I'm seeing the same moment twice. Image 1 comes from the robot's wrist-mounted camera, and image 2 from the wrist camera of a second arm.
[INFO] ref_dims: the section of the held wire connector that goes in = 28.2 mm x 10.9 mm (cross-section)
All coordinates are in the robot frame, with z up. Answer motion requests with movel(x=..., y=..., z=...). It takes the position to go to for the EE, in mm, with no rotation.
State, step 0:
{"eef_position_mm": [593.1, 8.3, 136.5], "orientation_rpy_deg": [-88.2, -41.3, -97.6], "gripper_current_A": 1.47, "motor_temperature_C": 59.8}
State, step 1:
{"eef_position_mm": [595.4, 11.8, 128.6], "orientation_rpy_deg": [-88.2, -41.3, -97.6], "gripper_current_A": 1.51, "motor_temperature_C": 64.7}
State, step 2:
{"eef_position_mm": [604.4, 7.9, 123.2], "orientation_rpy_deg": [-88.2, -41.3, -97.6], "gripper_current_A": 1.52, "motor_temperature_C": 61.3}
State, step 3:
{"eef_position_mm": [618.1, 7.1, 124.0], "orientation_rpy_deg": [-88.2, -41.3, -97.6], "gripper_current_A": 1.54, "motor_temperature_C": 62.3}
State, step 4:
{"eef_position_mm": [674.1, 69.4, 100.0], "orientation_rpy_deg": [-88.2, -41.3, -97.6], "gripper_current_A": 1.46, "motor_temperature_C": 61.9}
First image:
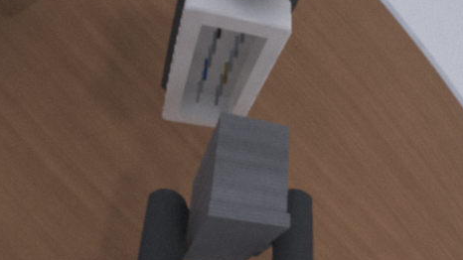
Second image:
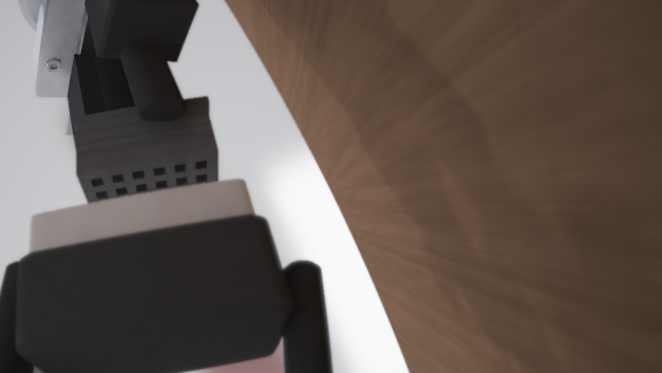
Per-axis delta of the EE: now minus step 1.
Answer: [78.7, 57.6, -28.6]

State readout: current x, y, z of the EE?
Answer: [674.1, 69.4, 100.0]
